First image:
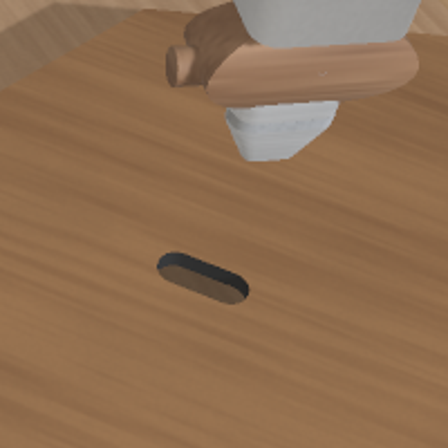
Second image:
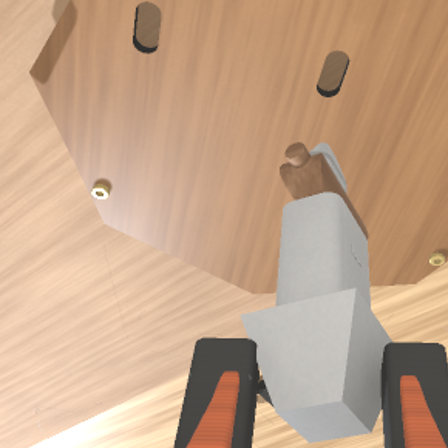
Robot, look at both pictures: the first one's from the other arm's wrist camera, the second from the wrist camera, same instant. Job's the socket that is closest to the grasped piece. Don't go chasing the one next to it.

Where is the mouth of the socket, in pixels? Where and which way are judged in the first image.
x=203, y=277
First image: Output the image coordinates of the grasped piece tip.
x=266, y=152
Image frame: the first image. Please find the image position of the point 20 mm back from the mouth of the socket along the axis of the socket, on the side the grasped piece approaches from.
x=227, y=170
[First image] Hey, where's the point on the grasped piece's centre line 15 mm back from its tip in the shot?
x=303, y=46
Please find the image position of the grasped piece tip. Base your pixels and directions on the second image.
x=326, y=153
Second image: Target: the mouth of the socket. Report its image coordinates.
x=332, y=74
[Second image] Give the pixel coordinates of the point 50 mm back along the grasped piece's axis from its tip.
x=325, y=378
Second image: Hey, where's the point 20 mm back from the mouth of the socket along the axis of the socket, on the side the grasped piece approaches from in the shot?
x=332, y=124
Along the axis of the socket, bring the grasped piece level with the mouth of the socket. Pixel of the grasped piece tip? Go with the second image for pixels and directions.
x=327, y=88
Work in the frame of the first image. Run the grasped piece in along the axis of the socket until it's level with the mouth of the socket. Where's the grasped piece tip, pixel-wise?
x=230, y=289
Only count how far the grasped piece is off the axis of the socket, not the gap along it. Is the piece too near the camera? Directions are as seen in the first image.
Yes
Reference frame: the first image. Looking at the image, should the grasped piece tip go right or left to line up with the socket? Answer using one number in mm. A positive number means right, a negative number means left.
-4
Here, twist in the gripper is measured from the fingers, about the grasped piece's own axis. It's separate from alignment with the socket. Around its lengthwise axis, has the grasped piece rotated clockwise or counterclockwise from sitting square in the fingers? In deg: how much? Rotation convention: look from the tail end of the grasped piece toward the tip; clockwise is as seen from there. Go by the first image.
Counterclockwise, 24°
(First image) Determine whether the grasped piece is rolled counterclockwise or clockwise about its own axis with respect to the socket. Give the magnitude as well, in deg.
Counterclockwise, 39°
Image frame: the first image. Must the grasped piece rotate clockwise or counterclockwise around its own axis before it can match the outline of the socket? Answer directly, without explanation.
Clockwise
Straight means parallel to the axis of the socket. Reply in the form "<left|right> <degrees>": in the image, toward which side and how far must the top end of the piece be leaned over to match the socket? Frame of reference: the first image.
left 4
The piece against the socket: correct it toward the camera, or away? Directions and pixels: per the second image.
toward the camera
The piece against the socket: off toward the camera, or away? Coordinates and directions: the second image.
away
